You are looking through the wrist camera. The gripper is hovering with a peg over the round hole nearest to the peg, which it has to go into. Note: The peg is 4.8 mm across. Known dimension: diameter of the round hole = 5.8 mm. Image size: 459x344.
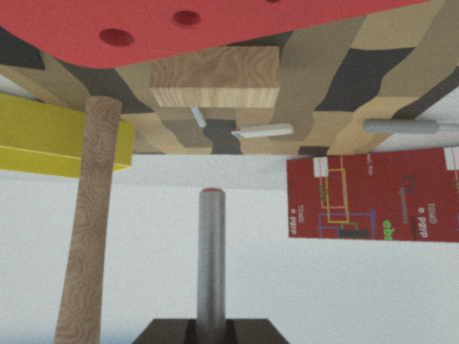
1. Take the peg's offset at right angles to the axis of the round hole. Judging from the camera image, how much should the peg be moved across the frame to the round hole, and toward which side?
6.1 mm toward the left

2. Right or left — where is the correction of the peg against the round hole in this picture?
Left

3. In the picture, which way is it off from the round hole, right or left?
right

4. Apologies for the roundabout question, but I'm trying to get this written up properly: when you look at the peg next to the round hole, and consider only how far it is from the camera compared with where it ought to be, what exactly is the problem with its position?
It's too close to the camera

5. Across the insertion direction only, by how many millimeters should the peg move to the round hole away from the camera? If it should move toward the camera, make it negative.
+0.7 mm
